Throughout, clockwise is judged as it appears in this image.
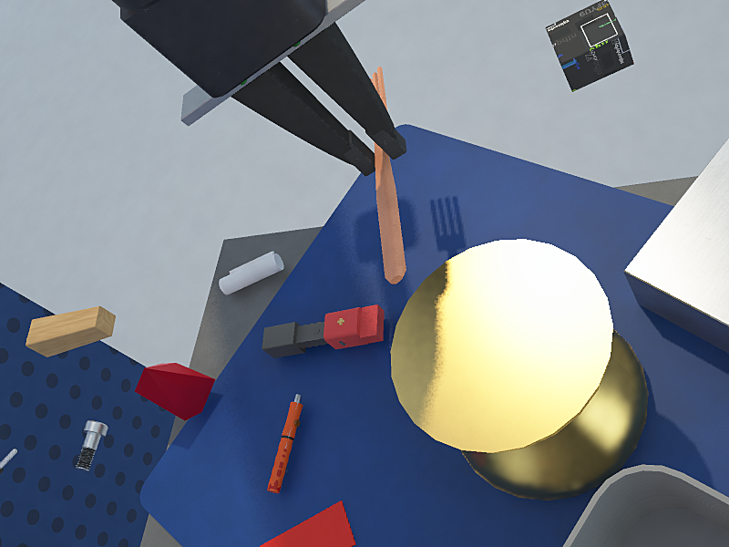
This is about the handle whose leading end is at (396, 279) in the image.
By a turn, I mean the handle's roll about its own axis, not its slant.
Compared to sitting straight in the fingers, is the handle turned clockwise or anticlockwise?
anticlockwise
